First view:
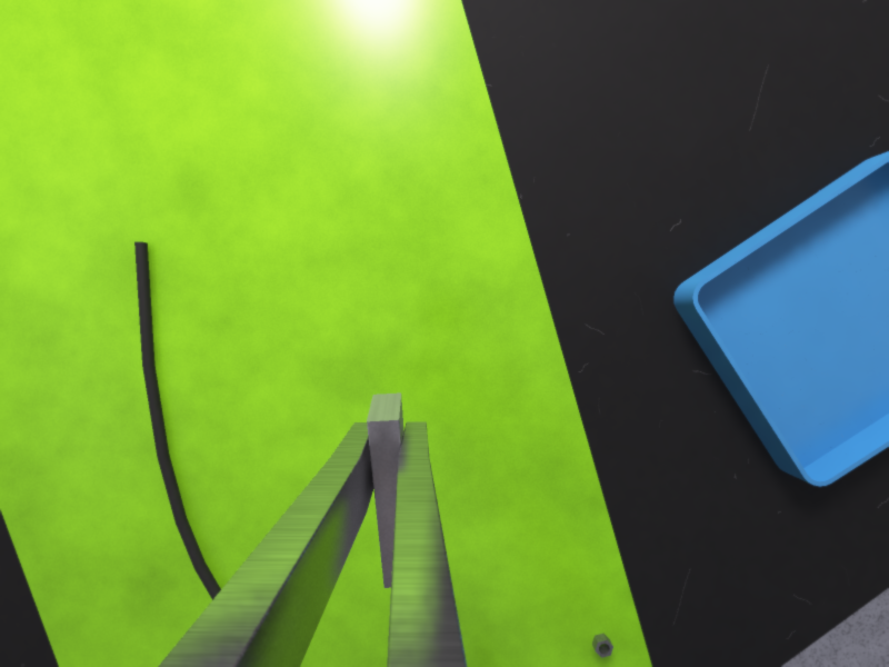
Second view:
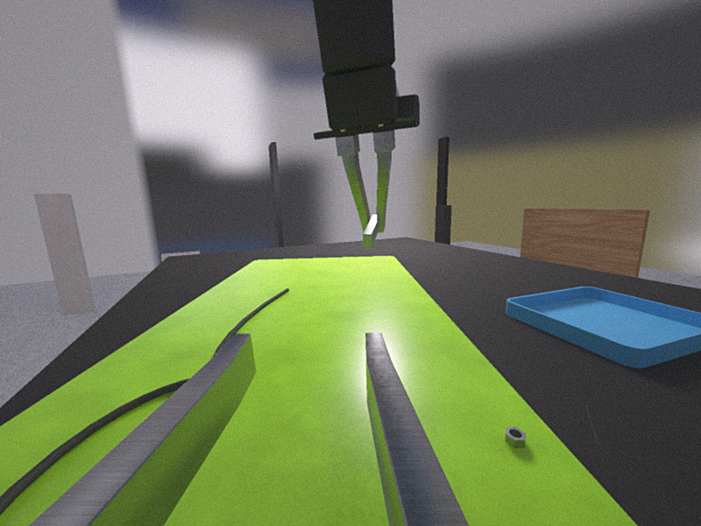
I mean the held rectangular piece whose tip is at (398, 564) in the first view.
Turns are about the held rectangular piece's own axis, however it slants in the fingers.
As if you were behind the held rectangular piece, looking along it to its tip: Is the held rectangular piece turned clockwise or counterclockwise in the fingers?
counterclockwise
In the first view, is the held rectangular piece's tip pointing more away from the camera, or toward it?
away
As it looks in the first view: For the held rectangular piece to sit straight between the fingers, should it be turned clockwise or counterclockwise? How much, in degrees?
clockwise, 5.5°
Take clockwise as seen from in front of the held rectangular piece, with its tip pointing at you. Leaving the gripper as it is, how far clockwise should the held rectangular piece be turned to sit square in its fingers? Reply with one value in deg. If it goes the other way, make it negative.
-5.5
